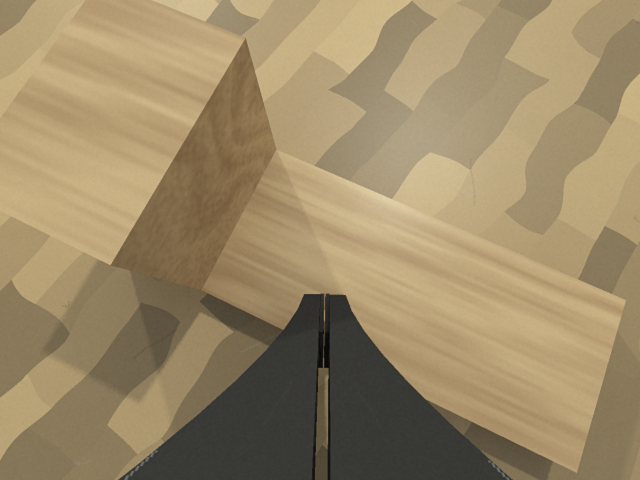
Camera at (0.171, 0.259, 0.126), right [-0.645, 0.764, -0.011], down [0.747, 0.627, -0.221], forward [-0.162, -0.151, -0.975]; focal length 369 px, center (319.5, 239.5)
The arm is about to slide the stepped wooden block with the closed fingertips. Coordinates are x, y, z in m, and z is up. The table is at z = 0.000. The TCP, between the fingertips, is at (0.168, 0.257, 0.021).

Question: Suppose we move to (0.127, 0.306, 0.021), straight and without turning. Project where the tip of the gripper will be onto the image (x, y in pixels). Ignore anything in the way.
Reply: (554, 311)

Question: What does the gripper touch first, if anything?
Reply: Nothing

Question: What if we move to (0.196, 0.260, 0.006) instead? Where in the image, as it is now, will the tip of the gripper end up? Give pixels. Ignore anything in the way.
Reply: (274, 389)

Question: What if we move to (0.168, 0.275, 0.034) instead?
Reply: (383, 358)
